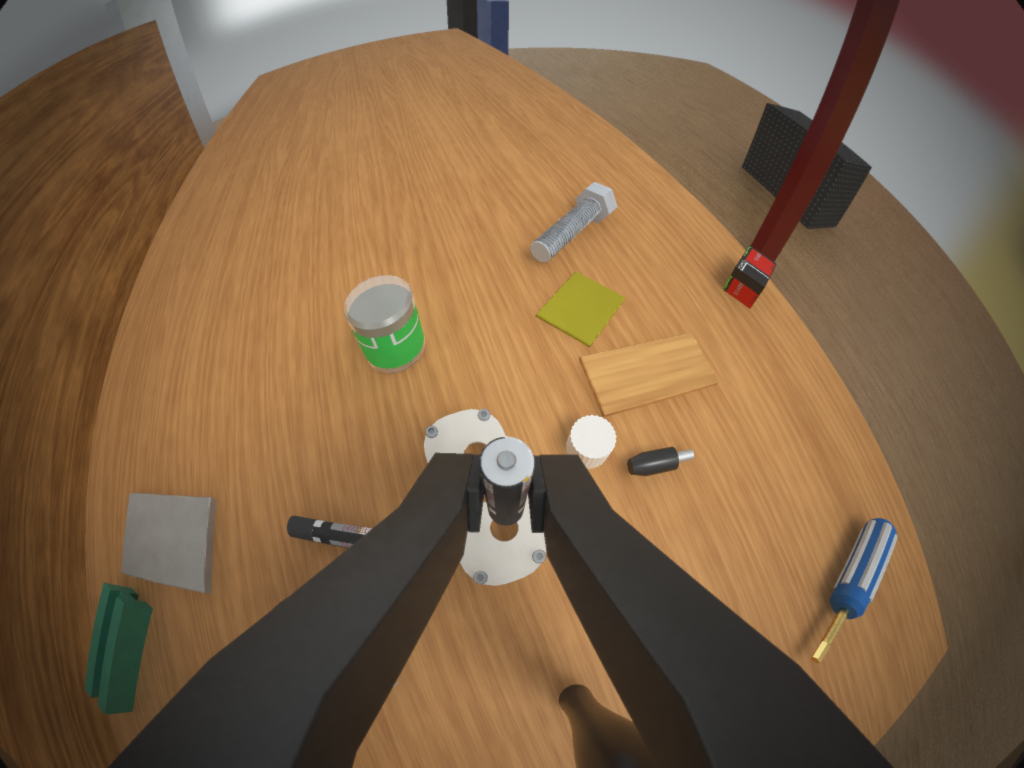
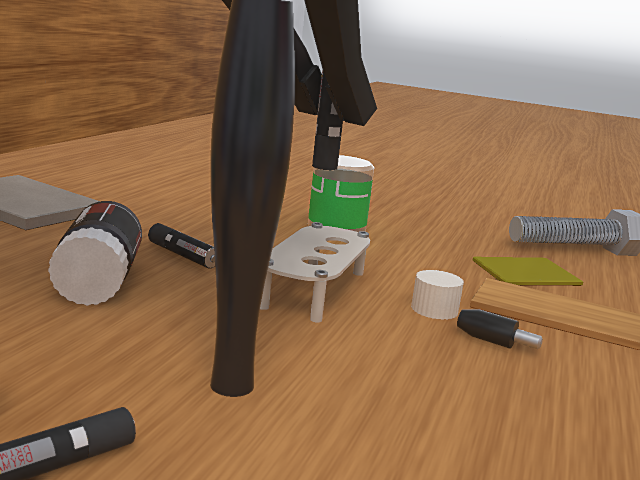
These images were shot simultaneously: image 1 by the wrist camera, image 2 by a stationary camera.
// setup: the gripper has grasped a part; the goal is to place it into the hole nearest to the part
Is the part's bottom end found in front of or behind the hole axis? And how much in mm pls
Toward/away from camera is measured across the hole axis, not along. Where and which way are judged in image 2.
in front, 0.8 mm
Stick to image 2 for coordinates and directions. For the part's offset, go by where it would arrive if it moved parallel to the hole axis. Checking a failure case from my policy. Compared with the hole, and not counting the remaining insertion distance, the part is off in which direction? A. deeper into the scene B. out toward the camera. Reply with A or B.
B
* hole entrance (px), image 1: [504, 527]
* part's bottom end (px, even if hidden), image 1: [505, 508]
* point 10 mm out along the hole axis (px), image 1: [504, 523]
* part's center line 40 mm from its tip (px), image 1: [506, 467]
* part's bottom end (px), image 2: [324, 167]
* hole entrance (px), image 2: [314, 260]
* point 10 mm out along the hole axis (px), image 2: [316, 238]
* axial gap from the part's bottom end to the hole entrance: 40.8 mm
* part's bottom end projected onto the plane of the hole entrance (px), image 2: [314, 261]
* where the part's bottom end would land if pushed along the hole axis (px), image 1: [505, 529]
